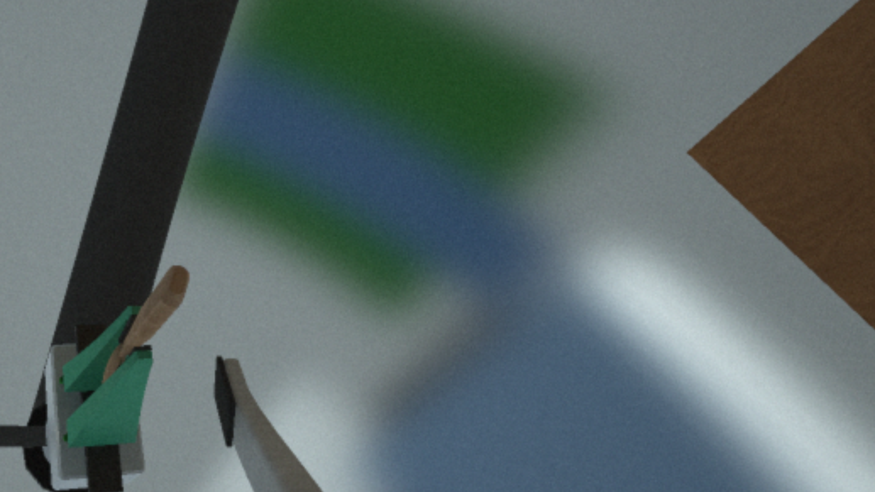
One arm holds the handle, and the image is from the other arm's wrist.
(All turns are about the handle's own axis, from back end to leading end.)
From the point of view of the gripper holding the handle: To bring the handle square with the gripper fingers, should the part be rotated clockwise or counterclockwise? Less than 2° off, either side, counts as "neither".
clockwise
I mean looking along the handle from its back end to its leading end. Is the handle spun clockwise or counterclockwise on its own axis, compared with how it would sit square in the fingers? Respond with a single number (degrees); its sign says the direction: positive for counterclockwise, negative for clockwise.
24
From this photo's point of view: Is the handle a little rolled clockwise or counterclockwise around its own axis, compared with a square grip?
clockwise
